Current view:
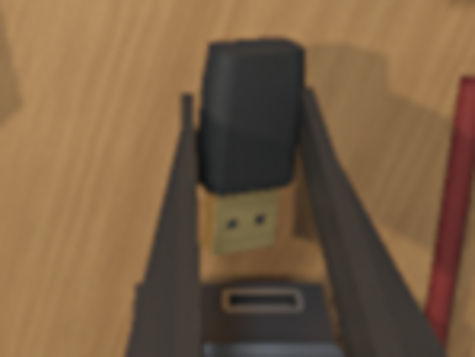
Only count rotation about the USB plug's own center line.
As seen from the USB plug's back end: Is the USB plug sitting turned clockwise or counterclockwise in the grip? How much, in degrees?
24 deg counterclockwise

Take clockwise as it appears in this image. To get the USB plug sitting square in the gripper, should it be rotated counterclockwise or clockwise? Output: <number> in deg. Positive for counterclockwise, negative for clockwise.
-24

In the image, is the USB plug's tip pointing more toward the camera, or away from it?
Away
